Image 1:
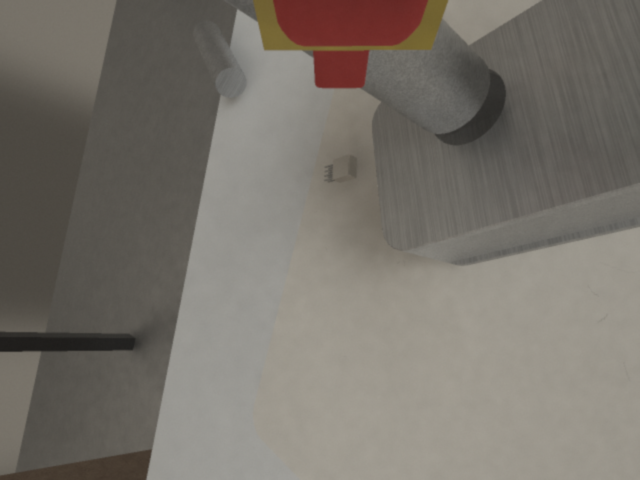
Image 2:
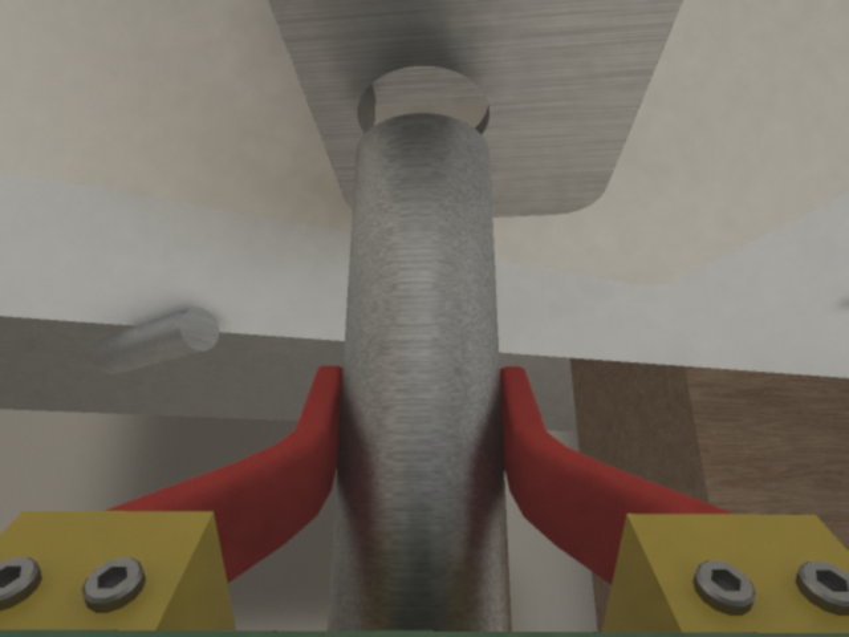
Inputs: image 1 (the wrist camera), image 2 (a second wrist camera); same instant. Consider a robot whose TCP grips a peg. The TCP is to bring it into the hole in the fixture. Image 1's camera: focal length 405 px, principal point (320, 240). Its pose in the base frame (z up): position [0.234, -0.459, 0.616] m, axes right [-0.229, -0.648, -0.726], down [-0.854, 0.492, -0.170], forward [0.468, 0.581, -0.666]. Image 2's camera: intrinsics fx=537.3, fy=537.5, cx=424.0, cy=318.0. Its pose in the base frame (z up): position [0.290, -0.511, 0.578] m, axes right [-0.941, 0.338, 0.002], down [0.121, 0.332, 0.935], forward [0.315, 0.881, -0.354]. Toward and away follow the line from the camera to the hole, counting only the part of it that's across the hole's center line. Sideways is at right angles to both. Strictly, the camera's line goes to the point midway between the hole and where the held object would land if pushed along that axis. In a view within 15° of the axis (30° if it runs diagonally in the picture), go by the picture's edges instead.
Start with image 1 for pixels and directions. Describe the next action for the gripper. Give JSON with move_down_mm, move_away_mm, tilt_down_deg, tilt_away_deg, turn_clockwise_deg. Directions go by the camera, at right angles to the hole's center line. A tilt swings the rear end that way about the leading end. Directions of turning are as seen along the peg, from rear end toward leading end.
{"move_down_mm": 0.0, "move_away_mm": -0.2, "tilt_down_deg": 0, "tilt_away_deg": 0, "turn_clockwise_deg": 0}
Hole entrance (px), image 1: (465, 106)
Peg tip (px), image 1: (449, 94)
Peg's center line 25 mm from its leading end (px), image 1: (398, 52)
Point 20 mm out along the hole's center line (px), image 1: (430, 78)
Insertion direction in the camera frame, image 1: [0.73, 0.17, 0.67]
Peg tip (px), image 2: (422, 160)
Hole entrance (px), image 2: (423, 118)
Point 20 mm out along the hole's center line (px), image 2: (423, 212)
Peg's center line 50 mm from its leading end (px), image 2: (420, 446)
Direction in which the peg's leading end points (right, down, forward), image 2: [0.00, -0.94, 0.35]
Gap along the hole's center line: 9.2 mm
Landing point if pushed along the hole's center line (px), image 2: (422, 118)
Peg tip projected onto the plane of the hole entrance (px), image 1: (465, 106)
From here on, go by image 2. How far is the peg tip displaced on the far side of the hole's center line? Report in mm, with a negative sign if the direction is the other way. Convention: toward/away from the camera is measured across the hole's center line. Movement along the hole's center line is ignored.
0.1
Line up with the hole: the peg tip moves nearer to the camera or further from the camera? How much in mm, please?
Nearer, 0.1 mm
